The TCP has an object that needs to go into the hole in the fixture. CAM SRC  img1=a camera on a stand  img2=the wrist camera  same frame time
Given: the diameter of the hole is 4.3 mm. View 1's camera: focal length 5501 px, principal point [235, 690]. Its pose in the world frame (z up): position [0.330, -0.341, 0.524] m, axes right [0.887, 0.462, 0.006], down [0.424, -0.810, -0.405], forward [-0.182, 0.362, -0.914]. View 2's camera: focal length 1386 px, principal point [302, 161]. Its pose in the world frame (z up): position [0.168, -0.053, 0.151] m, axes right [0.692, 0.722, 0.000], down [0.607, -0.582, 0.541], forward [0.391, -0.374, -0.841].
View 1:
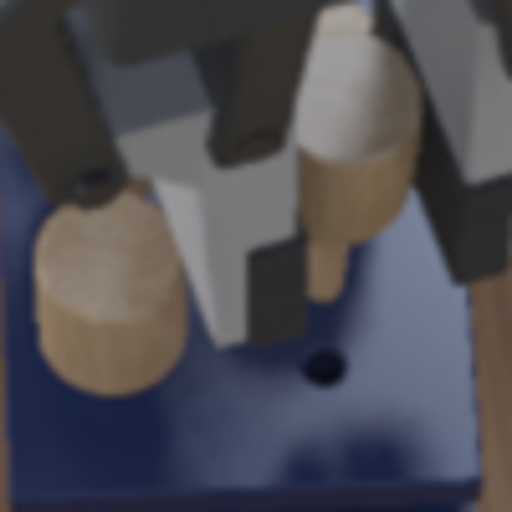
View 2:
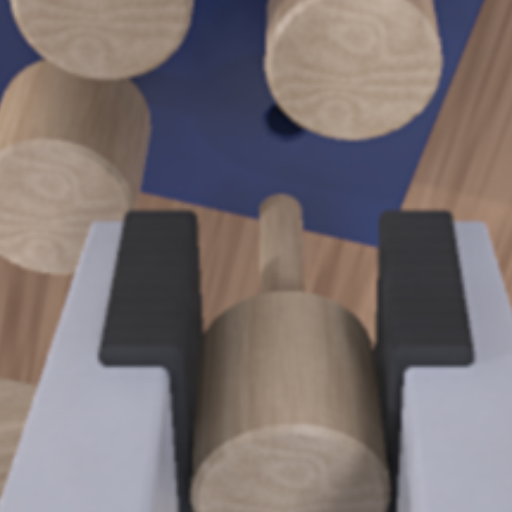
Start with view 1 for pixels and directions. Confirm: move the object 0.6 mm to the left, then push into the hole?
No. That move goes the wrong way. Swing the object's back end 2° to the left, pivoting on its tip. Move the object 0.6 mm to the right. Then slide it straight in.
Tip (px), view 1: [322, 282]
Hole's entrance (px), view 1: [324, 366]
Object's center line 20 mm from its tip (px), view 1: [334, 183]
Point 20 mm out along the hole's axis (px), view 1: [328, 273]
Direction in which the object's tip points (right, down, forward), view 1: [-0.04, 0.40, 0.91]
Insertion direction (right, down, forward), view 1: [-0.01, 0.41, 0.91]
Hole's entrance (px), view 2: [286, 121]
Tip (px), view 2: [280, 211]
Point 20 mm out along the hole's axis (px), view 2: [284, 230]
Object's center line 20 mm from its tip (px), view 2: [285, 350]
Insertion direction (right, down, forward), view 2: [0.00, -0.54, 0.84]
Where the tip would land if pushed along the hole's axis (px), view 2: [282, 117]
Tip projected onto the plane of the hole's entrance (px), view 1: [318, 363]
